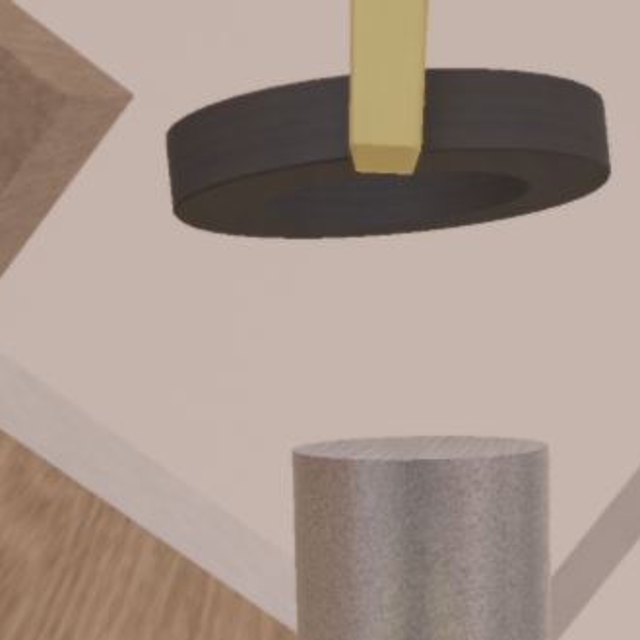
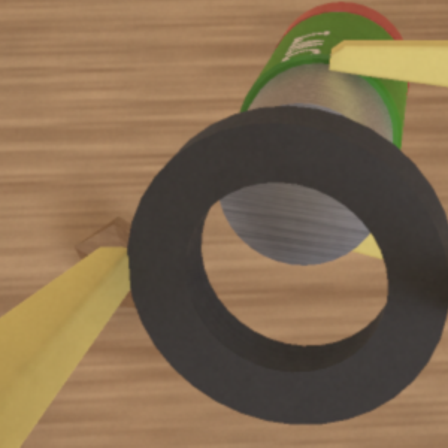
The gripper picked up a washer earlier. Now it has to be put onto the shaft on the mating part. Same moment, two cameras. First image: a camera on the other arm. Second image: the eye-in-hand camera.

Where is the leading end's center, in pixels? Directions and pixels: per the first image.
[395, 200]
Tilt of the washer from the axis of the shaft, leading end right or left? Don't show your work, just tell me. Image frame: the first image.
Right
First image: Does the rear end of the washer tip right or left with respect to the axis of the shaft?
Left
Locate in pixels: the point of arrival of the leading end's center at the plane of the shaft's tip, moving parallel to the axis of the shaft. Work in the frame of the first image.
[400, 449]
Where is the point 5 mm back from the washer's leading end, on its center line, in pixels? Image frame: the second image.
[288, 274]
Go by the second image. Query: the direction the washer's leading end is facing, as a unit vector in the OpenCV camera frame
[0.16, -0.29, 0.94]
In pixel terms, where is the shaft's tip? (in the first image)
[421, 446]
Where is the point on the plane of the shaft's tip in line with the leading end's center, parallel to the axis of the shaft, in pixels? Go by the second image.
[315, 199]
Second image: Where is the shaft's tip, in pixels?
[301, 185]
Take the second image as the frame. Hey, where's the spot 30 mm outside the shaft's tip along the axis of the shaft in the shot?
[273, 265]
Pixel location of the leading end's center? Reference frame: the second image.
[298, 255]
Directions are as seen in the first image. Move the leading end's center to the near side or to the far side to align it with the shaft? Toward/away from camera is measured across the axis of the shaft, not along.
Far side
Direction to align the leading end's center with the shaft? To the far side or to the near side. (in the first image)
Far side
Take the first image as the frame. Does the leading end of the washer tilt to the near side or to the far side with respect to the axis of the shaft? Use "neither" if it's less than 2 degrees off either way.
Near side
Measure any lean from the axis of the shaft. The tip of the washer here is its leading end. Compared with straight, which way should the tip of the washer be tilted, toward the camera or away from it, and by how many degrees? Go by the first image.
Away from the camera, 7.0°
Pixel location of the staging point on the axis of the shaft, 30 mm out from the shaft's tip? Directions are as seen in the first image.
[414, 106]
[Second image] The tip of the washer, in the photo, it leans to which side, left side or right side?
right
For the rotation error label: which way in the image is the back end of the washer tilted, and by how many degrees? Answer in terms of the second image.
Left, 5.3°
